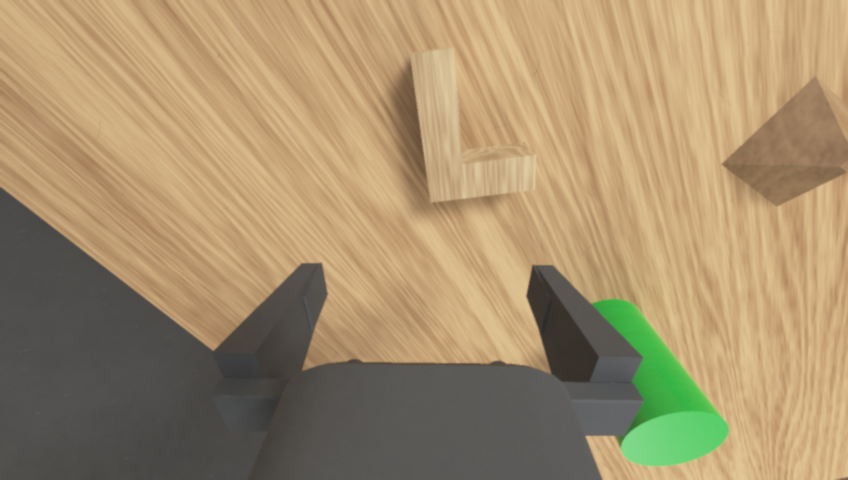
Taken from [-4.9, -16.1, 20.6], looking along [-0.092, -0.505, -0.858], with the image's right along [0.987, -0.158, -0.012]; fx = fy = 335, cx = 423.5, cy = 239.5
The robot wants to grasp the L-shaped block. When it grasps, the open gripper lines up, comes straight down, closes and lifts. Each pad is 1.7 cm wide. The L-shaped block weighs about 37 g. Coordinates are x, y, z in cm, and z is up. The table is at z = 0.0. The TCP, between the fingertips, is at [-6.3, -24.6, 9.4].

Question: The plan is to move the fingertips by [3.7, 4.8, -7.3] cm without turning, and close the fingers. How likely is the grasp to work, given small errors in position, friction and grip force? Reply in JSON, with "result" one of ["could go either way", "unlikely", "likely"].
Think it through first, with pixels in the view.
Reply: Open fingertips: [401, 113] and [564, 113]
Their height above the table: 2.2 cm
Way in: clear.
The fingers overlap it by 0.5 cm from their tips.
Width at the pads: 2.2 cm
Once gripped, the pads press on it head-on.
Weight: about 37 g
Center of mass: [459, 142], 2.2 cm horizontally from the middle of where it's gripped
The pads can hold that.
Answer: {"result": "likely"}
